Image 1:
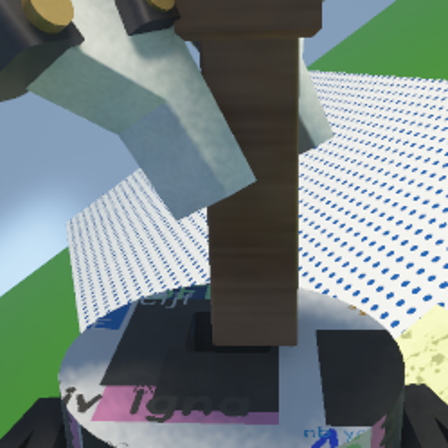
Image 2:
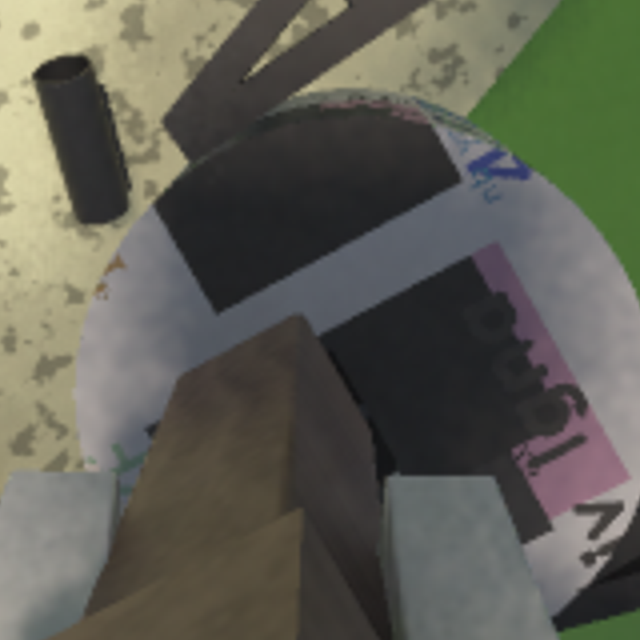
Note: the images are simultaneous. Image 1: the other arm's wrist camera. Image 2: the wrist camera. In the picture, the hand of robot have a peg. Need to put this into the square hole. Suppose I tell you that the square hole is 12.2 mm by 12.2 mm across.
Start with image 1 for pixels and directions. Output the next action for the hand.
Move the peg 4.0 mm left. Then push it straight in.

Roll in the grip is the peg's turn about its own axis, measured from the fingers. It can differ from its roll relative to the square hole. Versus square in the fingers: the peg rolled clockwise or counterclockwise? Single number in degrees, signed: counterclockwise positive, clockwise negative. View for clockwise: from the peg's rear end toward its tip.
30.1

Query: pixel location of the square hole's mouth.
(229,331)

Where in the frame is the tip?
(256,325)

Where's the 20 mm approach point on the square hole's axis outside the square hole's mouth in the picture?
(224,202)

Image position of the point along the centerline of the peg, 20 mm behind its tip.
(253,195)

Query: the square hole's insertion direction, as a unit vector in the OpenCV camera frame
[0.03, 0.95, 0.32]

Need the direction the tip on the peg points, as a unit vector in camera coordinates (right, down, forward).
[0.03, 0.94, 0.33]

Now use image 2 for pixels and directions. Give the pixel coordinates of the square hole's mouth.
(301,444)

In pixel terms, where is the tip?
(273,408)

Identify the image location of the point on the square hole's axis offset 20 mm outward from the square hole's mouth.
(294,567)

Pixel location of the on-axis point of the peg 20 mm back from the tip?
(258,522)

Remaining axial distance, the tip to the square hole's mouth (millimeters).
0.9 mm

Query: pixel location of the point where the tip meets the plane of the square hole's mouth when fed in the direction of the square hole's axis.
(274,404)

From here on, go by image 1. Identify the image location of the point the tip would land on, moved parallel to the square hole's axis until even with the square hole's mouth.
(256,330)

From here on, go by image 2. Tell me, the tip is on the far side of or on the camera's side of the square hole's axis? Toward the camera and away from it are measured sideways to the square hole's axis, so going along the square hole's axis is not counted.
camera's side
